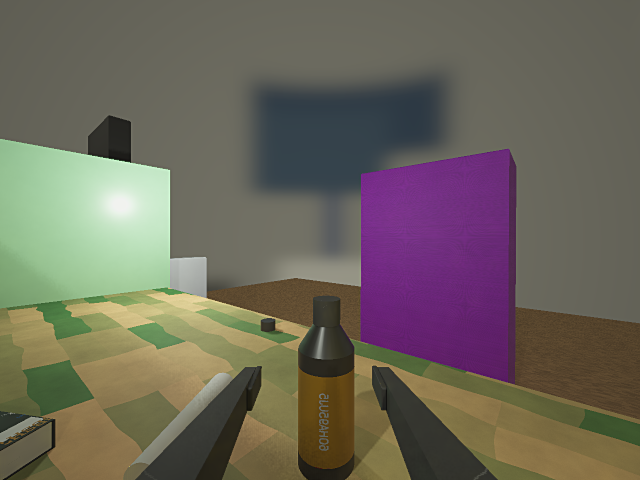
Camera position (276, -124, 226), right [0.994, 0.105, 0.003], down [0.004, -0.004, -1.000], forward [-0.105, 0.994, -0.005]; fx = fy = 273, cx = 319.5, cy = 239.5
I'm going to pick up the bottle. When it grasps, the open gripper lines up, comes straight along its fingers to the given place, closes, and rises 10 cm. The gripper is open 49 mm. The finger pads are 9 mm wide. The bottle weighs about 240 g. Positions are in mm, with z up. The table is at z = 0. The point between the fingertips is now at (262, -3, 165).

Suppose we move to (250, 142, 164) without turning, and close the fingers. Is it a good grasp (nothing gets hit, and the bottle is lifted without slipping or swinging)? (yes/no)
no

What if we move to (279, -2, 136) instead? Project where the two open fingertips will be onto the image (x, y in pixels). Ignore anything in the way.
(299, 442) and (409, 441)

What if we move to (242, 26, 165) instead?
(243, 347) and (331, 347)

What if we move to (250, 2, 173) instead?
(240, 351) and (344, 351)

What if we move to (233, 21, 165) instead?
(224, 350) and (314, 350)

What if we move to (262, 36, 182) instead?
(283, 314) and (366, 314)

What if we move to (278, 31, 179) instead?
(308, 323) and (395, 323)

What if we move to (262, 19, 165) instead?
(275, 354) and (368, 354)
